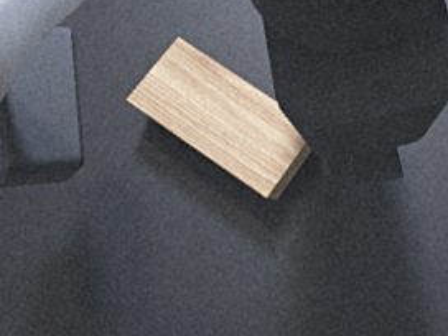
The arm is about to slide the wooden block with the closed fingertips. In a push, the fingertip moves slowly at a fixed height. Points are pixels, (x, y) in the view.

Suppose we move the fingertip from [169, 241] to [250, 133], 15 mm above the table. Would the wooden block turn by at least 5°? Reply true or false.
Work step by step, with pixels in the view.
In the view, it goes mostly up.
The center of mass is at [228, 119].
The push's line passes right of the center of mass.
Pushing up, right of the center of mass, turns it counterclockwise.
Answer: true
